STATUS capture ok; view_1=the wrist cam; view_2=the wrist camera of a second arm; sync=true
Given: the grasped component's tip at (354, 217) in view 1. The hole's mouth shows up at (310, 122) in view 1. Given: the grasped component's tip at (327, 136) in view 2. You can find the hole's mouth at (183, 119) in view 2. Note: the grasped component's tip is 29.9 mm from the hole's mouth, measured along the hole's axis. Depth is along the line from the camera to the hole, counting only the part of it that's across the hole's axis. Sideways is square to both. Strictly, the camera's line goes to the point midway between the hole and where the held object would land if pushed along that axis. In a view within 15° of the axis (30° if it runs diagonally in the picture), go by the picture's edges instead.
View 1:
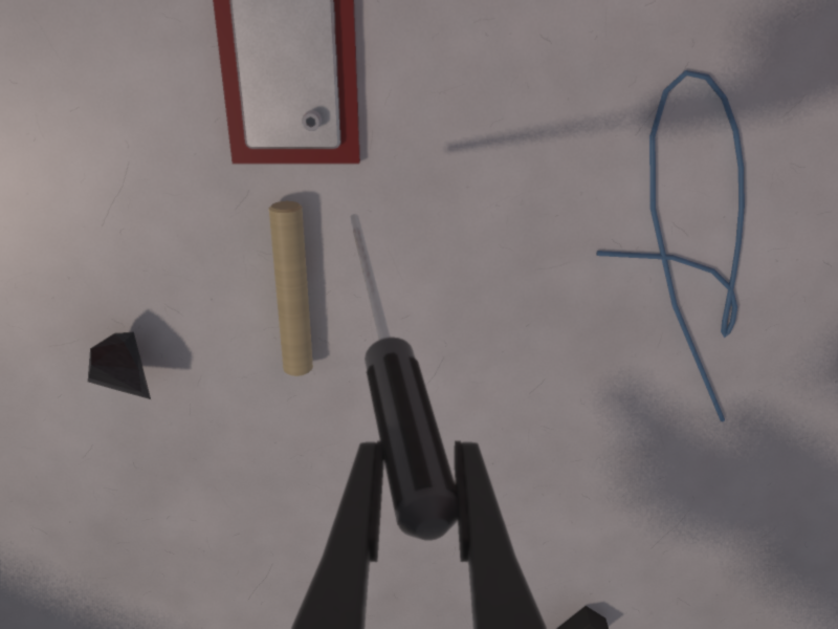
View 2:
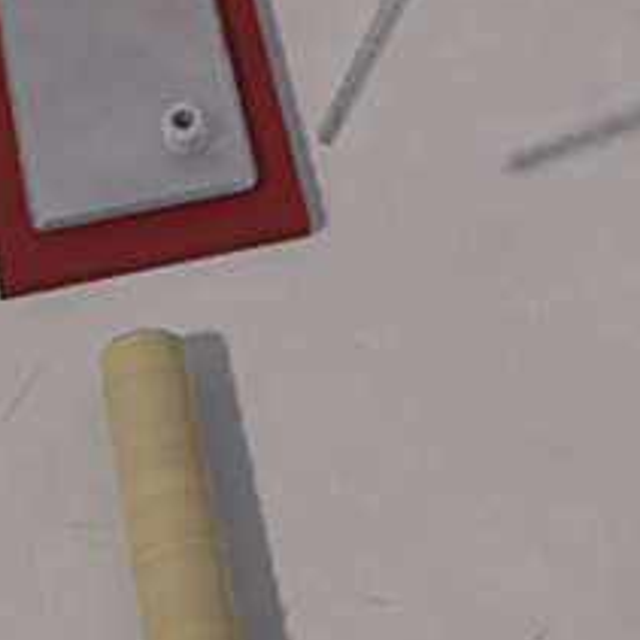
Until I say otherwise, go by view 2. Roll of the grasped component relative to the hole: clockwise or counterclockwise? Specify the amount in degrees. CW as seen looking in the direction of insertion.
Unclear from this view: probably between 16° clockwise and 12° counterclockwise. A closer look or another angle would help.
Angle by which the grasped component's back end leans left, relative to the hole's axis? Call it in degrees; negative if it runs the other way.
-12
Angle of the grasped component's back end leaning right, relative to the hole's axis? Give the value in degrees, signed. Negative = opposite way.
12
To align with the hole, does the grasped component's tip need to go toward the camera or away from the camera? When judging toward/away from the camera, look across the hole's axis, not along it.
away
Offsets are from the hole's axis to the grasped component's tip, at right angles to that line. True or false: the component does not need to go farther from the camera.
False
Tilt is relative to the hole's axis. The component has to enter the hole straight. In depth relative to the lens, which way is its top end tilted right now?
Toward the lens
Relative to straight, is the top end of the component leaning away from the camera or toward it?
It leans 7 degrees toward the camera.
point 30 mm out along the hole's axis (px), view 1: (298, 140)
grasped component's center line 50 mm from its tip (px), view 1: (374, 298)
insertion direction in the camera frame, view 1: [0.00, -0.45, 0.90]
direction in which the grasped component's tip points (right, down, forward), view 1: [-0.19, -0.57, 0.80]
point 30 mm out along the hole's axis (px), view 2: (172, 9)
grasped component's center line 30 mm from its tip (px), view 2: (377, 37)
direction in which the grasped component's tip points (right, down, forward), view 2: [-0.21, 0.54, 0.82]
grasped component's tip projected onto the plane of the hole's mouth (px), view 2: (328, 242)
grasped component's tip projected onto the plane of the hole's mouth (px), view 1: (360, 191)
